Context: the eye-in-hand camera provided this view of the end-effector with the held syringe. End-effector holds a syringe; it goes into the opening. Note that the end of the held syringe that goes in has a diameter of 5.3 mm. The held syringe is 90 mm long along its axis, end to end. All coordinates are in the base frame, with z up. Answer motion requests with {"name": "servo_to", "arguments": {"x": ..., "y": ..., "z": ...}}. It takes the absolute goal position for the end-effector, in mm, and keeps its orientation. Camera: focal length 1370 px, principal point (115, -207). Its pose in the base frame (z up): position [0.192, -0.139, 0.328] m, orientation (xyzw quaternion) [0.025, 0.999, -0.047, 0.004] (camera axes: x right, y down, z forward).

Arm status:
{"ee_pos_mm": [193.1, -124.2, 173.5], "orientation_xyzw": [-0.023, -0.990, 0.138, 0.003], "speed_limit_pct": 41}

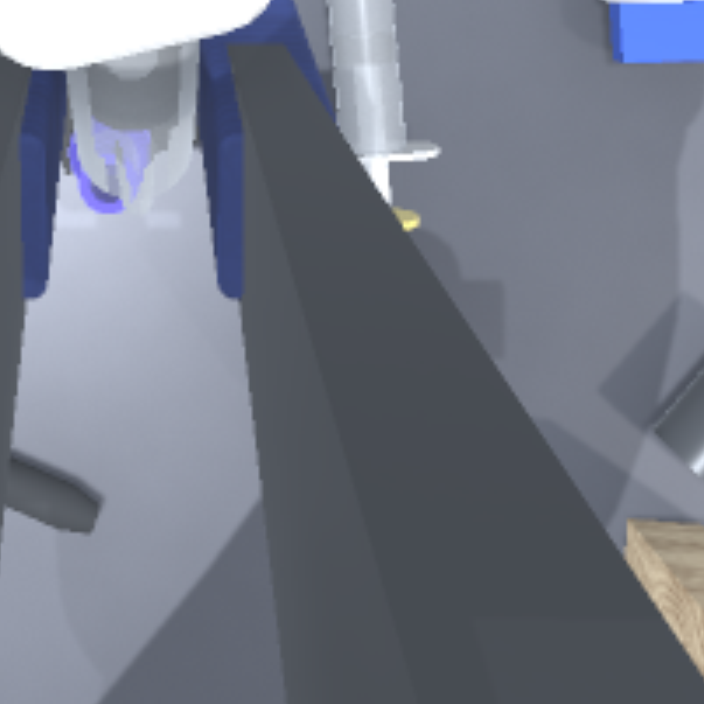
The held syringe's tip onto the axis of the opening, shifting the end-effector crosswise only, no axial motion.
{"name": "servo_to", "arguments": {"x": 197.2, "y": -124.8, "z": 173.5}}
